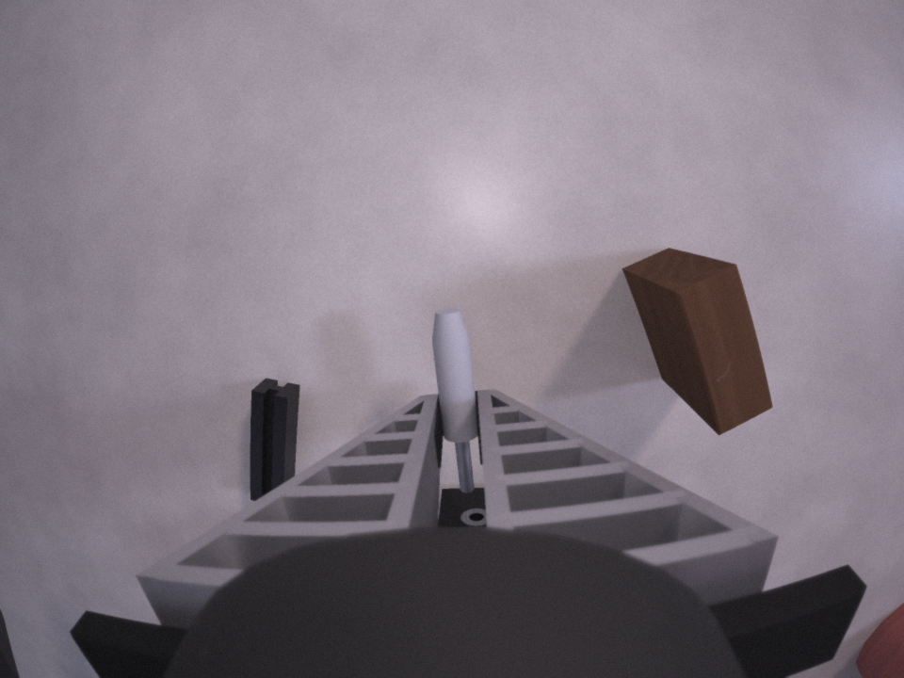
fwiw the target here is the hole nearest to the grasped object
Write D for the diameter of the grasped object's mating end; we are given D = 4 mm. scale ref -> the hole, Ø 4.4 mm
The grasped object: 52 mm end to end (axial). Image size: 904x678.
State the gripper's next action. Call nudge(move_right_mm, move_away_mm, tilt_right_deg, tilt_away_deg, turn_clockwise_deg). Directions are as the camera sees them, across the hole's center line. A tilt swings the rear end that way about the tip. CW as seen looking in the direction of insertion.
nudge(2.4, 2.3, 3, 1, 0)

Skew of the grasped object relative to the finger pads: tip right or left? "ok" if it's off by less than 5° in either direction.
ok

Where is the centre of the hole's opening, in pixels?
(476, 517)

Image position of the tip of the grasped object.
(467, 490)

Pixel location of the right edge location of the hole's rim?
(483, 516)

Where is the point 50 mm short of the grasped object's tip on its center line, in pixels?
(448, 318)

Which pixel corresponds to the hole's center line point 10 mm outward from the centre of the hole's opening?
(475, 488)

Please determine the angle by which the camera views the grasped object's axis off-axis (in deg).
57°

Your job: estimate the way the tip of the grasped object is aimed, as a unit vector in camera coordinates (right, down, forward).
[0.10, 0.96, 0.27]

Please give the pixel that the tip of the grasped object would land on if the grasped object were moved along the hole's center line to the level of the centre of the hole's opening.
(468, 521)
